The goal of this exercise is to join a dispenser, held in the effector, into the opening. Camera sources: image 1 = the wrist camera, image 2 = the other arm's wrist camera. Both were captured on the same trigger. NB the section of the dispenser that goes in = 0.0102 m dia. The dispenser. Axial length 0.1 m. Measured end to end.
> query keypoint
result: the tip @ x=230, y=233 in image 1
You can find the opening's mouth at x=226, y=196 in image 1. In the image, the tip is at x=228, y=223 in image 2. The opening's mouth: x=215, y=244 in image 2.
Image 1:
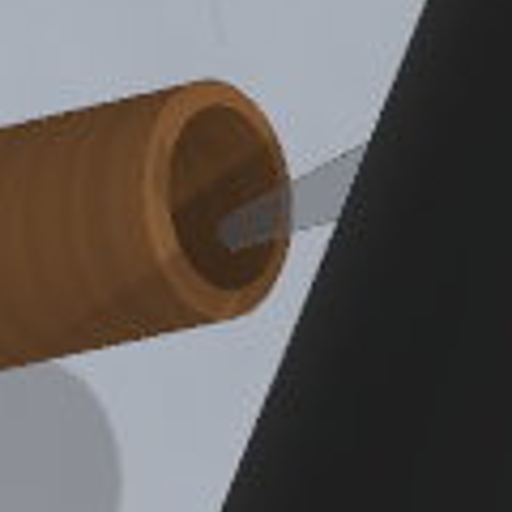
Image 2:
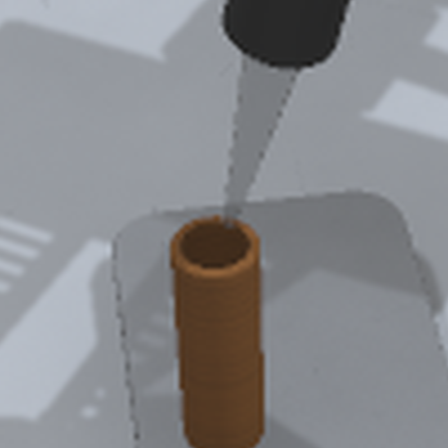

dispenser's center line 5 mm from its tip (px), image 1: x=292, y=207
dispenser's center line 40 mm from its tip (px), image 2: x=273, y=54
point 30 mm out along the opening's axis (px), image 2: x=208, y=109
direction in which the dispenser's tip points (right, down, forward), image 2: [-0.28, 0.67, 0.69]
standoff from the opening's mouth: 2.0 mm
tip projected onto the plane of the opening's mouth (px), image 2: x=228, y=231
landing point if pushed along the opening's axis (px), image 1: x=202, y=239

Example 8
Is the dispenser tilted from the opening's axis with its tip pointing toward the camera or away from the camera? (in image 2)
away

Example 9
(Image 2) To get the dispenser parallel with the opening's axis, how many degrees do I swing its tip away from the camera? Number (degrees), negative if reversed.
-5

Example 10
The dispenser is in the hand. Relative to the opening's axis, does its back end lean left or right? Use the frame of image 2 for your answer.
right

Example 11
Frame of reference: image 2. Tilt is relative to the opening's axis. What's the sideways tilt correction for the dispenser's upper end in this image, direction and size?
Left, 12°

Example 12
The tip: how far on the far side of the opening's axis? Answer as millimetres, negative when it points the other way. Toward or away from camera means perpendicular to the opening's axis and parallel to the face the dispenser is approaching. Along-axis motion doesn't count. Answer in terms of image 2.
3.1

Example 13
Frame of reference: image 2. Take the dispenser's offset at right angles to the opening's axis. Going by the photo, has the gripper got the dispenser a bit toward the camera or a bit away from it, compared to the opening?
A bit away from the camera, 3.1 mm.

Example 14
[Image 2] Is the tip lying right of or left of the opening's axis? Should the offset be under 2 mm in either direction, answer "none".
right

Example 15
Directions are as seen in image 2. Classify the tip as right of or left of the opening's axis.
right
